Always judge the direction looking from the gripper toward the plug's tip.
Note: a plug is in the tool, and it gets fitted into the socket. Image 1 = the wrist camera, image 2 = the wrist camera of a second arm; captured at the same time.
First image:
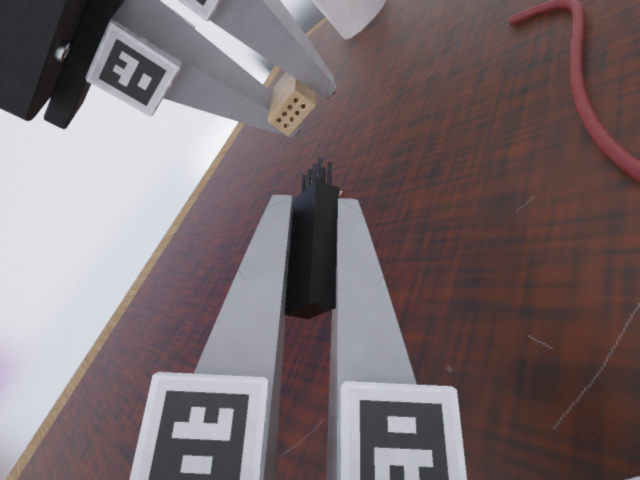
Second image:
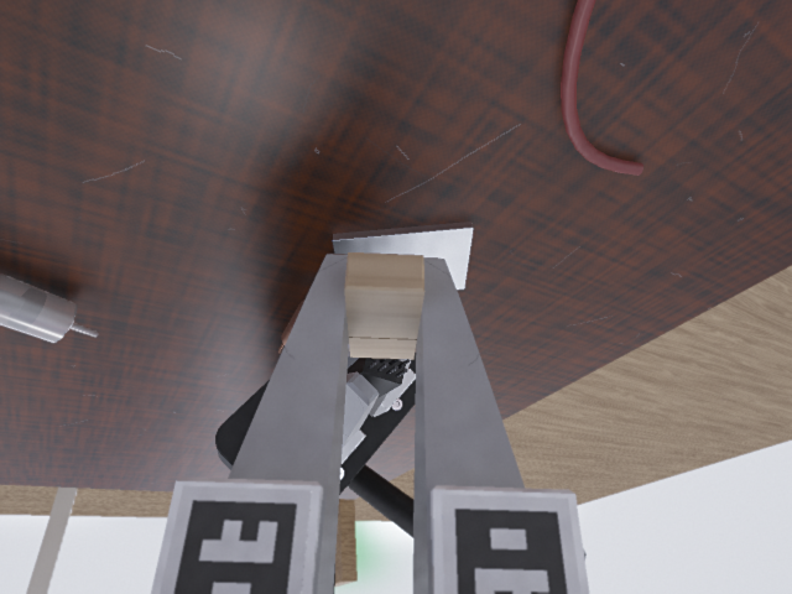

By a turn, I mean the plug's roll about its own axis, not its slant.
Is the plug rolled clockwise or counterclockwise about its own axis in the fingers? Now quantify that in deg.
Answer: Clockwise, 28°
